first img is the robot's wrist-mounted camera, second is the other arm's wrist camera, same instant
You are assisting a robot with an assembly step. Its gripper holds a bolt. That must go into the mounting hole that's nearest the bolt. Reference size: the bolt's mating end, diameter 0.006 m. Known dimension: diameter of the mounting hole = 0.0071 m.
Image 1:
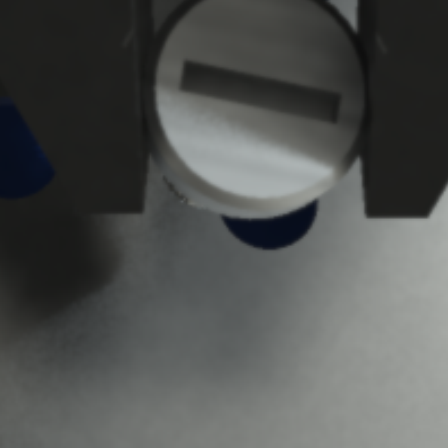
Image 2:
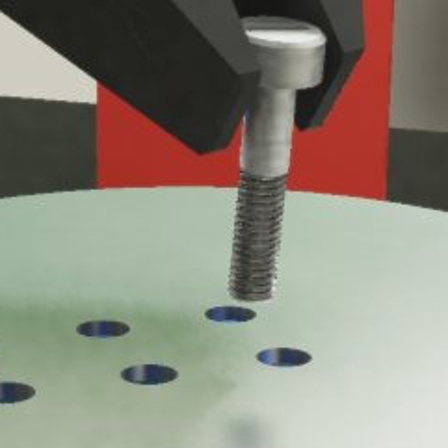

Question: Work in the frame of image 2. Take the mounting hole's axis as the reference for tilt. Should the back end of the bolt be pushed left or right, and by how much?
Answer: Left, 4°
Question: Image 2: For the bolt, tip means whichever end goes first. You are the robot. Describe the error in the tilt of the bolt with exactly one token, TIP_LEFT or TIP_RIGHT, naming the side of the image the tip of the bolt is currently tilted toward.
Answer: TIP_LEFT
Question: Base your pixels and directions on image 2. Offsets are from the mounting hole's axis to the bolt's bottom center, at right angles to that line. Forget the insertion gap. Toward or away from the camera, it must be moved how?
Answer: Away from the camera
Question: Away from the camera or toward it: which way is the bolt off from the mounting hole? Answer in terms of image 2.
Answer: toward
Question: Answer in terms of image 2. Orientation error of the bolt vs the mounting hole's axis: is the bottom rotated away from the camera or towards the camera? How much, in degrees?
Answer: Away, 6°
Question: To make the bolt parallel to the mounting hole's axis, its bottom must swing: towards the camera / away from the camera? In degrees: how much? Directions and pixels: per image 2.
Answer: Towards, 6°
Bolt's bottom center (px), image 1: [206, 164]
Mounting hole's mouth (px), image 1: [268, 199]
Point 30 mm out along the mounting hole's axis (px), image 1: [325, 82]
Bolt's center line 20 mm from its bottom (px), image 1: [235, 126]
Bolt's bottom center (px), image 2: [251, 294]
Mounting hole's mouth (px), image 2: [283, 357]
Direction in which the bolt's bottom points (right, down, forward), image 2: [-0.11, 0.90, 0.41]
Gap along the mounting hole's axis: 9.0 mm
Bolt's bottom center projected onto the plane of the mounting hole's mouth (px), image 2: [249, 363]
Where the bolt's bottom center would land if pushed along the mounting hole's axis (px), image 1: [196, 194]
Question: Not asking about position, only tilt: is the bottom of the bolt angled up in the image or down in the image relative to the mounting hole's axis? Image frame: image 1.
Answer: Up
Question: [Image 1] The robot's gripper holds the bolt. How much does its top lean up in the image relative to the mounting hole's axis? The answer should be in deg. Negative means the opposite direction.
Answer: -7
